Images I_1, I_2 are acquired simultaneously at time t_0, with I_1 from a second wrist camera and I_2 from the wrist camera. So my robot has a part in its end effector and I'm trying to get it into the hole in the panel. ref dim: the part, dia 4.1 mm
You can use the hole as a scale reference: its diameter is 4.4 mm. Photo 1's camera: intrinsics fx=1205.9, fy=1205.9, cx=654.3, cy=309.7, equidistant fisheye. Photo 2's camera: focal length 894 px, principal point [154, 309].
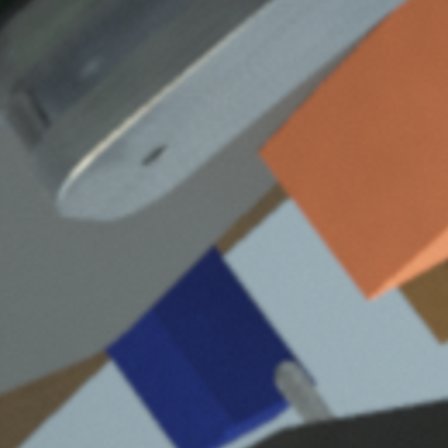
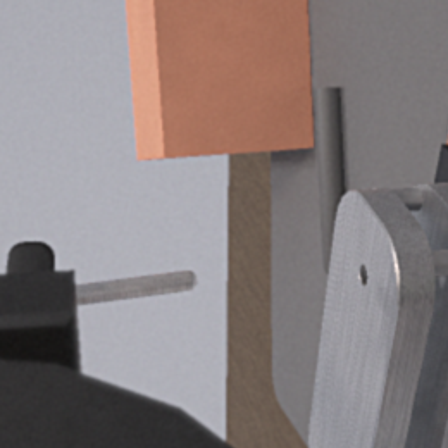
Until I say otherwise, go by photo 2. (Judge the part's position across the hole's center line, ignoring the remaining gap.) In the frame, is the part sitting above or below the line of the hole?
Above
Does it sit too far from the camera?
No.
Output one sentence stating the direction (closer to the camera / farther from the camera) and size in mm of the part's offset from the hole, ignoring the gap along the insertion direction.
The part is 2 mm closer to the camera.
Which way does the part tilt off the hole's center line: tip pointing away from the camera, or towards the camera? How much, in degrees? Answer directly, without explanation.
5° away
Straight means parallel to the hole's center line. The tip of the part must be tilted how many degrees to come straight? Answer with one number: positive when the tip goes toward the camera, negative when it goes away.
+5°
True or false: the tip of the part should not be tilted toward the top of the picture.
True
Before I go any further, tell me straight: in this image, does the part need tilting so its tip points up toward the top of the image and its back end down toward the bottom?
No
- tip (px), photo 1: [281, 364]
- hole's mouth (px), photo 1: [155, 156]
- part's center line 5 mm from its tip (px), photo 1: [301, 394]
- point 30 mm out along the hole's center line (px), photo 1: [276, 326]
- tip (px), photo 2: [196, 279]
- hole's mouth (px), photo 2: [363, 275]
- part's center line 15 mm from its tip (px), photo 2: [122, 289]
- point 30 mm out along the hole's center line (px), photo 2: [219, 288]
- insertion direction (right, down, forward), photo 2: [0.99, -0.09, 0.12]
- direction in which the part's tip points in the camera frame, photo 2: [0.97, -0.13, 0.21]
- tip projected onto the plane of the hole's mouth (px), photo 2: [365, 264]
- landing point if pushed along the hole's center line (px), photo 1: [140, 168]
